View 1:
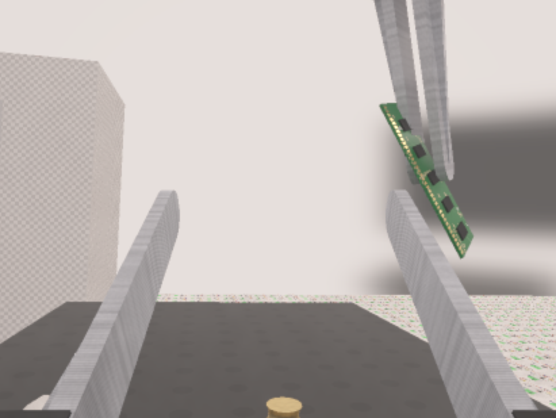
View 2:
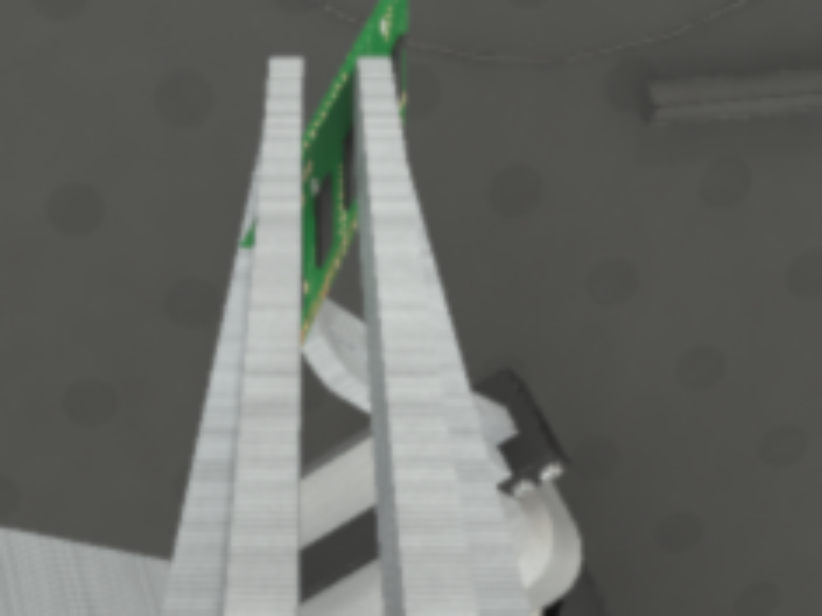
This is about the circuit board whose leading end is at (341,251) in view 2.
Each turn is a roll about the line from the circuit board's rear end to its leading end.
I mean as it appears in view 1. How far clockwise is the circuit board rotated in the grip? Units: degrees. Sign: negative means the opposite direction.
-18.9
